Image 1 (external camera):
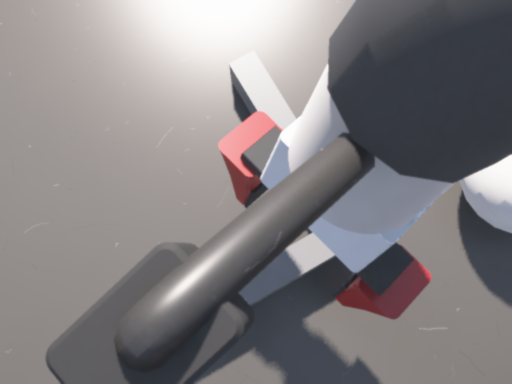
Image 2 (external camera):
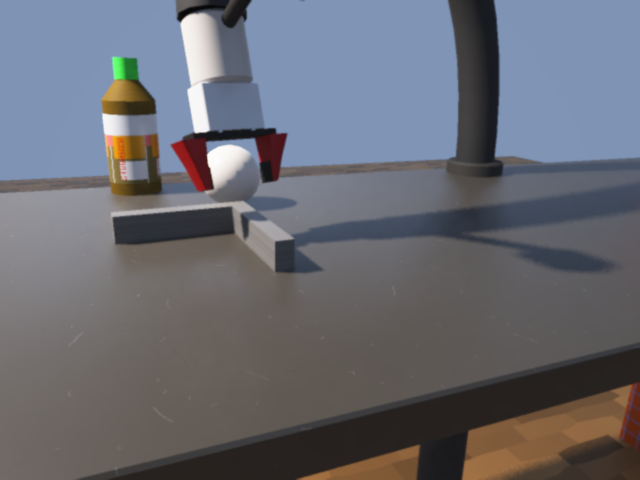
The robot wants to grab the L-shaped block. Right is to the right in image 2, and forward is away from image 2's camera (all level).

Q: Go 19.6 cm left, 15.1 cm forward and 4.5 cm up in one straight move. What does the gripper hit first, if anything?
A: The bottle
